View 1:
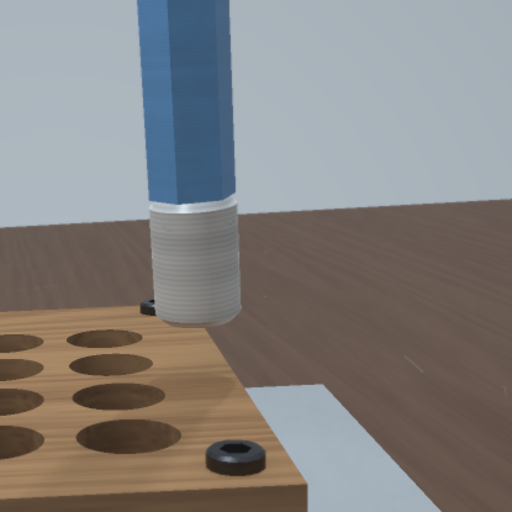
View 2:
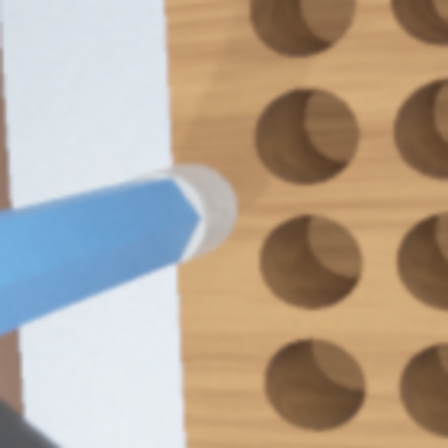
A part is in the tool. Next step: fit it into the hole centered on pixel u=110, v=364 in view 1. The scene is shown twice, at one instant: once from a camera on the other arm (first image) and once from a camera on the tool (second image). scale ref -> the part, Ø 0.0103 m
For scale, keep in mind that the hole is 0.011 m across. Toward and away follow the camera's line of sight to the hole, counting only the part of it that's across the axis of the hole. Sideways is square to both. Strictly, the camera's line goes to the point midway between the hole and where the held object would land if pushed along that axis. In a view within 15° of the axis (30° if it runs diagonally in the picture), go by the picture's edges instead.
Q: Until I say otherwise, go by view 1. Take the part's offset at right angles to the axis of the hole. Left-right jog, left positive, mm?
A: 11 mm

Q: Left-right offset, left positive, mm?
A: -11 mm

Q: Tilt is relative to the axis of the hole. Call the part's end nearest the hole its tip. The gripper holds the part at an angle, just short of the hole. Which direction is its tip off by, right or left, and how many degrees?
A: Right, 2 degrees

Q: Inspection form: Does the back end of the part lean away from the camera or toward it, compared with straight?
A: The back end leans 3° toward the camera.

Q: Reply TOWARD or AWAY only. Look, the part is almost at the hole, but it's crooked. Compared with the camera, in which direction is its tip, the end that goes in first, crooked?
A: AWAY

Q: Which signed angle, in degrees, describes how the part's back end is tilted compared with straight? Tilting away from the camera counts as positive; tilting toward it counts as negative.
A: -3°

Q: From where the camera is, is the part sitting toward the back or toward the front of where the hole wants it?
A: front

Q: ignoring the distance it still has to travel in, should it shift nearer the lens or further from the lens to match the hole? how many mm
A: further from the lens, 6 mm
